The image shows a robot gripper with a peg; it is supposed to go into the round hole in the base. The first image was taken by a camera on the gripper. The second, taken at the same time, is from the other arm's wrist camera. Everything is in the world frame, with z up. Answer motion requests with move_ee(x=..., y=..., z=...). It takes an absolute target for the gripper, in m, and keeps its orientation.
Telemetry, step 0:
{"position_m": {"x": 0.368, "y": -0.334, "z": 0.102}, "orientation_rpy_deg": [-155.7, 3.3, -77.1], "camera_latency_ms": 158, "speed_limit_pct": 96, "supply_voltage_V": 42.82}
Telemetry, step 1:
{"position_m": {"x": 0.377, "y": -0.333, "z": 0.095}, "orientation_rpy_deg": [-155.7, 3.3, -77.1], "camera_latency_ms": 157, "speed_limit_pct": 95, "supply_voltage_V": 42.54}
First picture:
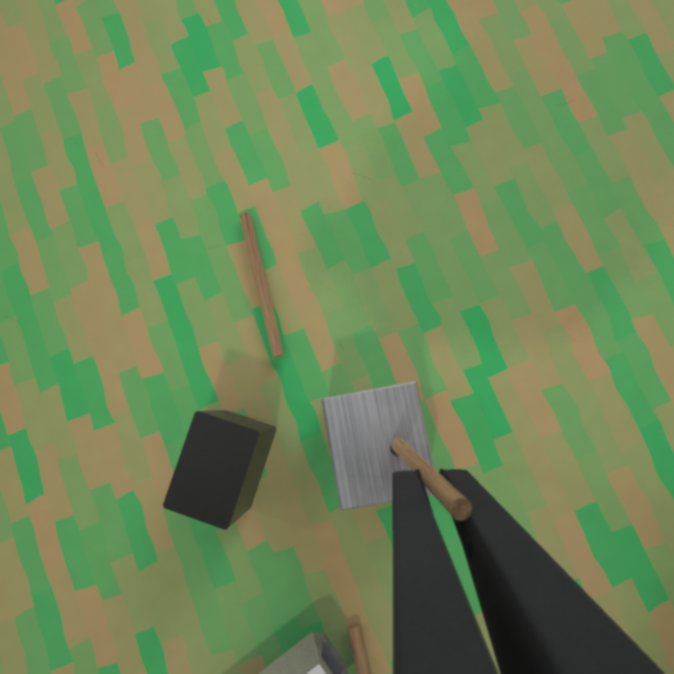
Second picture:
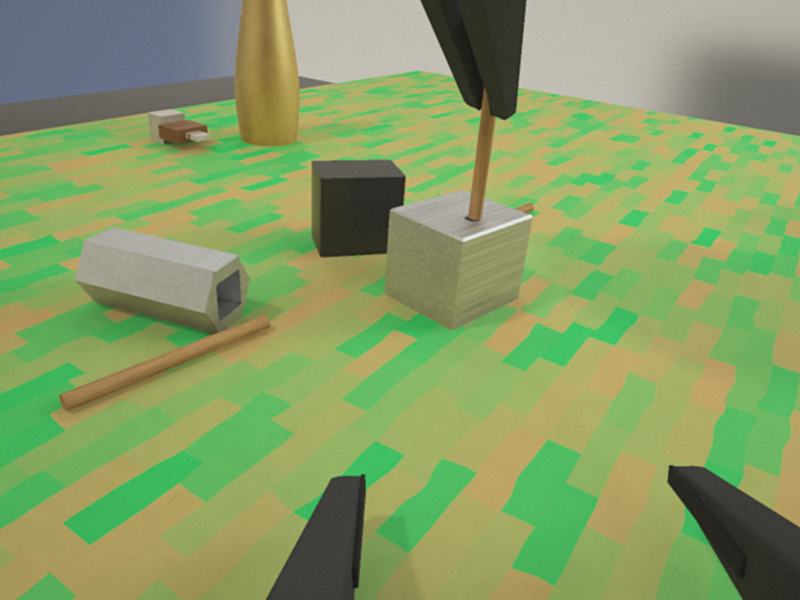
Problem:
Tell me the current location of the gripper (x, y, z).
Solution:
{"x": 0.377, "y": -0.333, "z": 0.095}
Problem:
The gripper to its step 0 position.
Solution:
move_ee(x=0.368, y=-0.334, z=0.102)
